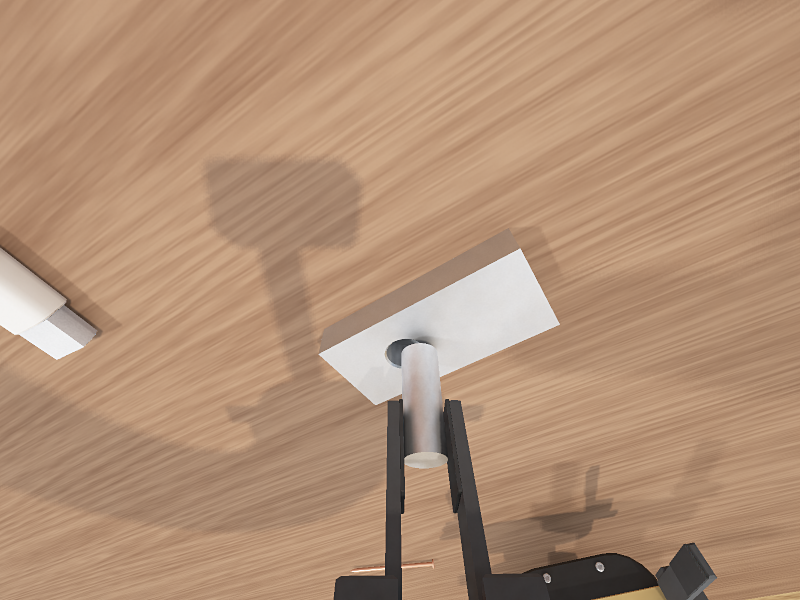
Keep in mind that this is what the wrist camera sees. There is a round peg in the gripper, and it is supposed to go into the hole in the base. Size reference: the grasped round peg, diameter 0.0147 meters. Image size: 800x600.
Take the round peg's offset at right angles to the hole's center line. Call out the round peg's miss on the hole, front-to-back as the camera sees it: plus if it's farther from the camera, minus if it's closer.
-3 mm
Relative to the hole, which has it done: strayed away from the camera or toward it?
toward
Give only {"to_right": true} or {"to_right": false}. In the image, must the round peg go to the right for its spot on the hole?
{"to_right": false}
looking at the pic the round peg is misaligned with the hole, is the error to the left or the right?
to the right
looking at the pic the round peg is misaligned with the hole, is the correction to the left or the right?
to the left
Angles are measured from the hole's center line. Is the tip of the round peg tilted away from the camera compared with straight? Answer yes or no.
no
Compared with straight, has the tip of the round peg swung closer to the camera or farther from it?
closer
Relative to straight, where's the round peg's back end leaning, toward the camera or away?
It's leaning away from the camera.
